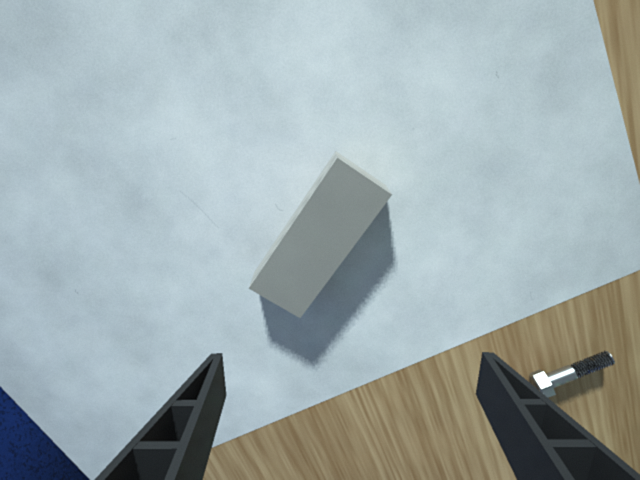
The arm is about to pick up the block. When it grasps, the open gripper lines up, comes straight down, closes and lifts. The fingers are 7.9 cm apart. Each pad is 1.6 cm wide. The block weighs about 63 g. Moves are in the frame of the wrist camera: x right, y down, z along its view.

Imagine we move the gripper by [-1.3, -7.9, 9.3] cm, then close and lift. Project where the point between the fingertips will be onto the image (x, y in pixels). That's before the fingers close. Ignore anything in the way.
[314, 169]

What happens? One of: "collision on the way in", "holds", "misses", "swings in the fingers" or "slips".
slips
